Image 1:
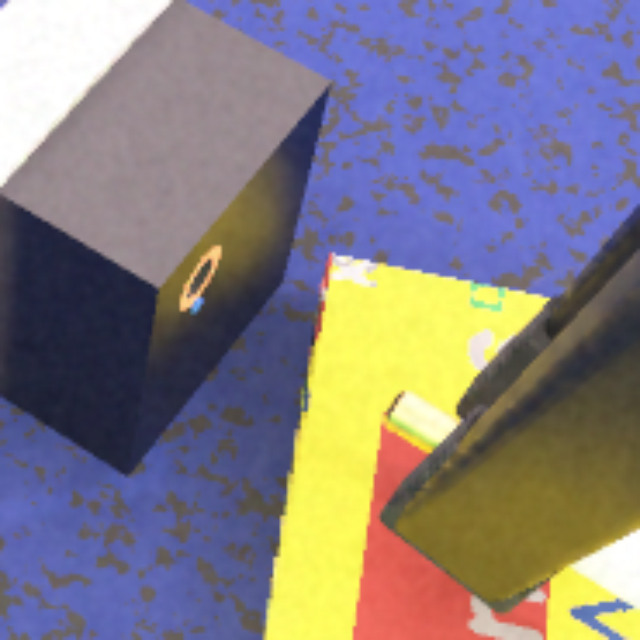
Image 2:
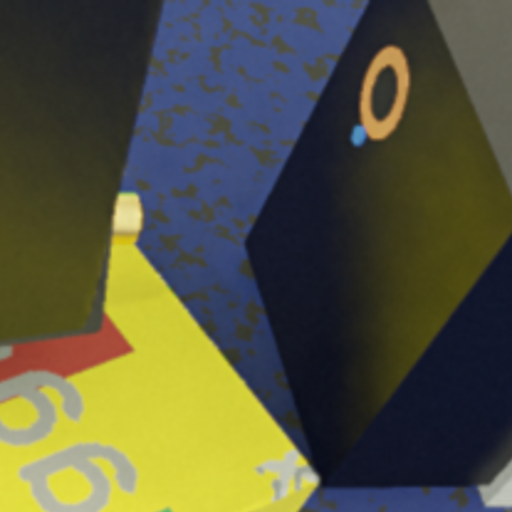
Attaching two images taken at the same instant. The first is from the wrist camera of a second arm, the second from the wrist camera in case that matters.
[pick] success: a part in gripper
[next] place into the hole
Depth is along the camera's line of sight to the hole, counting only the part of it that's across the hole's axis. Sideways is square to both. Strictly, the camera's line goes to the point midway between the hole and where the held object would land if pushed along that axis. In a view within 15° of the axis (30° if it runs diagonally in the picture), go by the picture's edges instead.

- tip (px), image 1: [391, 405]
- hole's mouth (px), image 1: [200, 278]
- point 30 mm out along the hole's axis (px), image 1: [412, 404]
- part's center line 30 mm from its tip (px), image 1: [605, 536]
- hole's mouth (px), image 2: [384, 93]
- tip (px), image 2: [138, 219]
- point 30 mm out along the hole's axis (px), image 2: [127, 77]
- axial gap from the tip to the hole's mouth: 26 mm
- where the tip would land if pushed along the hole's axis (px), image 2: [348, 226]
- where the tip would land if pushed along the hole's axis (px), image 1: [217, 301]
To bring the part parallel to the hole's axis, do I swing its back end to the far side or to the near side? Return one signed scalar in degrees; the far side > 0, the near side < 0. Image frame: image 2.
-1
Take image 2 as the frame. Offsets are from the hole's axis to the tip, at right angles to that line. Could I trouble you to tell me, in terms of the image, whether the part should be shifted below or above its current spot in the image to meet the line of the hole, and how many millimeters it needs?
Above, 14 mm
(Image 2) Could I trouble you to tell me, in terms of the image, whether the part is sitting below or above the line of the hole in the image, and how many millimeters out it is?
Below, 14 mm
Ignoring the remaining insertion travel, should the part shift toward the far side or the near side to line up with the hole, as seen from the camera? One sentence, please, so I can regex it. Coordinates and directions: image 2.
It should shift toward the near side.
